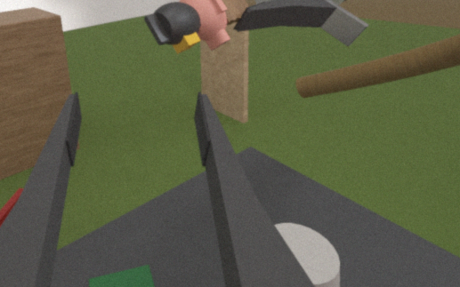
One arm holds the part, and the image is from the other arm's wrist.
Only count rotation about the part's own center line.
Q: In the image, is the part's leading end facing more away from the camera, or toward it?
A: Toward
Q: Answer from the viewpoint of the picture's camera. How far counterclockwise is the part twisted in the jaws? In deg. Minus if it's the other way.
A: -21
